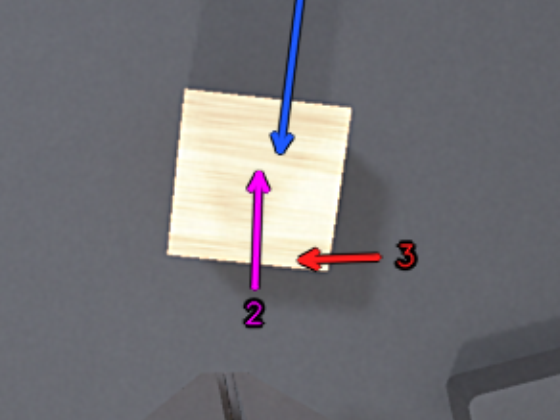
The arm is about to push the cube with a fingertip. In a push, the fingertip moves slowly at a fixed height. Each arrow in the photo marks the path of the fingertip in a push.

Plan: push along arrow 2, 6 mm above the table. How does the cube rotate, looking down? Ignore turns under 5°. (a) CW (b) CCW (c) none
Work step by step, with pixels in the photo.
The push goes from [255, 287] to [259, 174].
In the photo, it goes mostly up.
The center of mass is at [248, 177]. Projected to the push's height, it's at [243, 174].
The push's line passes right of the center of mass.
Pushing up, right of the center of mass, turns it counterclockwise.
Answer: b
